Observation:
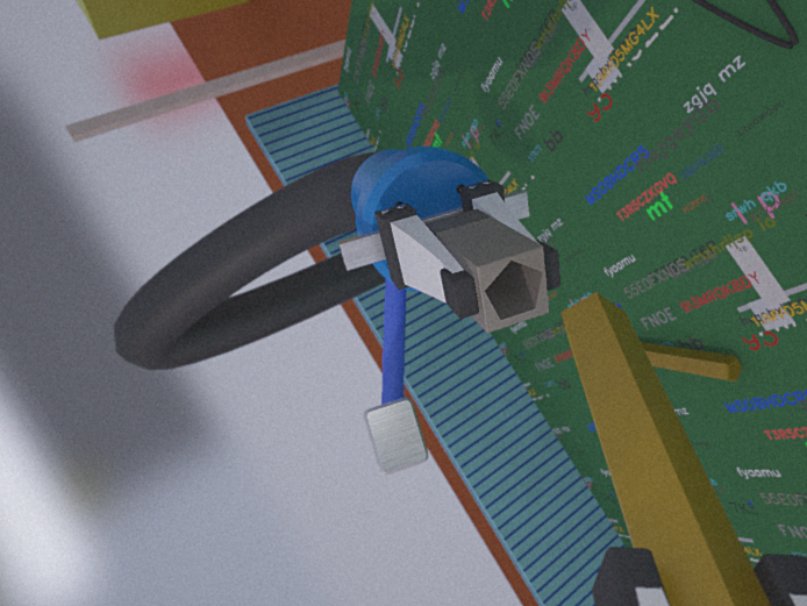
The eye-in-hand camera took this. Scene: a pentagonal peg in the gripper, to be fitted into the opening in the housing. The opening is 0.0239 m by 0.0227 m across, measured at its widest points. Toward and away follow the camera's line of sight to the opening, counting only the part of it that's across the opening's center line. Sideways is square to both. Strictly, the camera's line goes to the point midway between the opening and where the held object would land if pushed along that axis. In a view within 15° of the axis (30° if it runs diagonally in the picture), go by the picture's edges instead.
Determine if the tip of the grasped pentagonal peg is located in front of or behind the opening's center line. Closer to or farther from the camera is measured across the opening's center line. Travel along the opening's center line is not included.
behind
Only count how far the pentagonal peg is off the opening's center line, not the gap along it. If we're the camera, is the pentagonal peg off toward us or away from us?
away from us
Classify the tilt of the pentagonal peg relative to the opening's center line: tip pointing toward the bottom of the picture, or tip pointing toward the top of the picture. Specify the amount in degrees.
up, 19.5°
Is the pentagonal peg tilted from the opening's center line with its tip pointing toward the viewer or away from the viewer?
away
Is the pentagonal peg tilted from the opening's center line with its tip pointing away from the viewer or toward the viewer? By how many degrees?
away, 9.5°
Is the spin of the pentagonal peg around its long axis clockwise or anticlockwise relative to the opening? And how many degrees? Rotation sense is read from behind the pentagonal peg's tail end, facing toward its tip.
clockwise, 7.7°
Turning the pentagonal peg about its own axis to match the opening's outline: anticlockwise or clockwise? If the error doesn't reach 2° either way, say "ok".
anticlockwise
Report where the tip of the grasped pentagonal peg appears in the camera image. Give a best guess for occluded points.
[590, 317]
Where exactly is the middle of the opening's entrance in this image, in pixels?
[515, 290]
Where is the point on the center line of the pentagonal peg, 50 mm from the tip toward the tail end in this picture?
[632, 424]
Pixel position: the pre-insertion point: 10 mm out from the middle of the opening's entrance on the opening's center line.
[527, 300]
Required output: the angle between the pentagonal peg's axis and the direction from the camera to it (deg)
36.9°
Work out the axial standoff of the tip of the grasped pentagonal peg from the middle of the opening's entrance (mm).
26.0 mm
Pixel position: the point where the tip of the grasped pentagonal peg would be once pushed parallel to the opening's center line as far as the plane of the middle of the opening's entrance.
[552, 291]
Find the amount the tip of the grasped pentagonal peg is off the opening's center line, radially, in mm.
16.0 mm
